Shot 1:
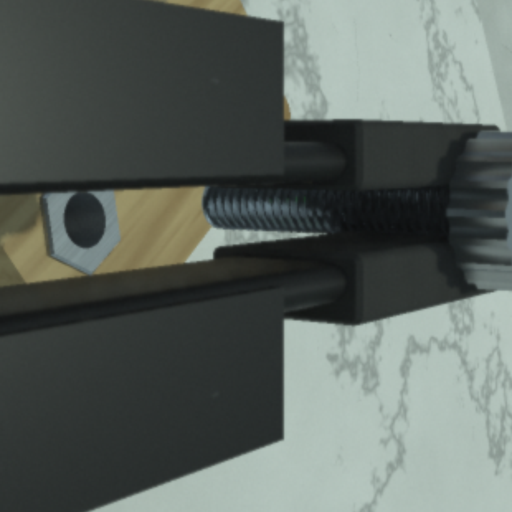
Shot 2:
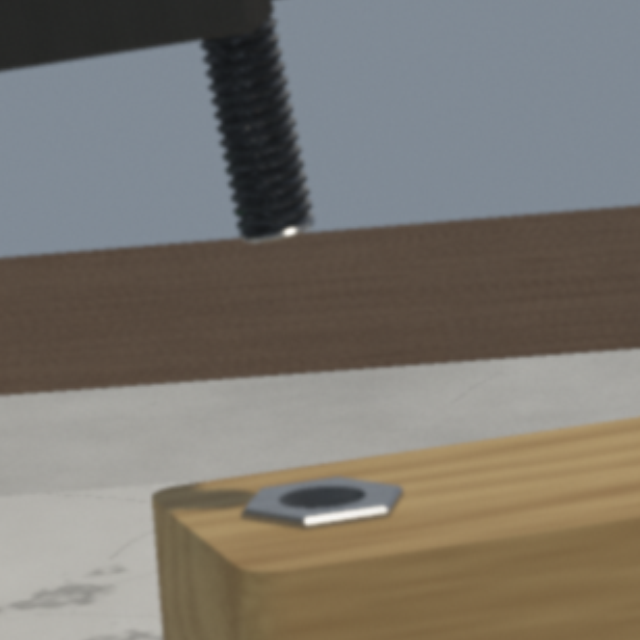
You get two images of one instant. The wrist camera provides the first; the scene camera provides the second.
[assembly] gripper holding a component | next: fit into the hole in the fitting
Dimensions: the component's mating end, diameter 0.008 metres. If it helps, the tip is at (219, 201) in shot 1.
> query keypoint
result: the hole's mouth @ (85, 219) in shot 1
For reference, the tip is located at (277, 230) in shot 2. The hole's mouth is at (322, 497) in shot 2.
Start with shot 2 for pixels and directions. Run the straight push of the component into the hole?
No. Tilt the component's rear end 7° right and 5° away from the camera, pivoting on its tip. Shift the component 2.7 mm right and 1.0 mm toward the camera. Then push it straight in.
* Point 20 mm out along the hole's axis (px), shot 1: (189, 207)
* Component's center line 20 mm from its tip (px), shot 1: (334, 204)
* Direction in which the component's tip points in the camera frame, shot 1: [-0.87, 0.00, 0.49]
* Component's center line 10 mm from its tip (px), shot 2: (258, 134)
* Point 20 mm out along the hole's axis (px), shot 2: (309, 304)
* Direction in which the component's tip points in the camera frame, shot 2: [0.24, 0.91, 0.32]
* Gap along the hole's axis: 27.5 mm
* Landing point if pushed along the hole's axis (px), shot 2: (295, 496)
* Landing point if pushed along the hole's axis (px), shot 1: (71, 219)
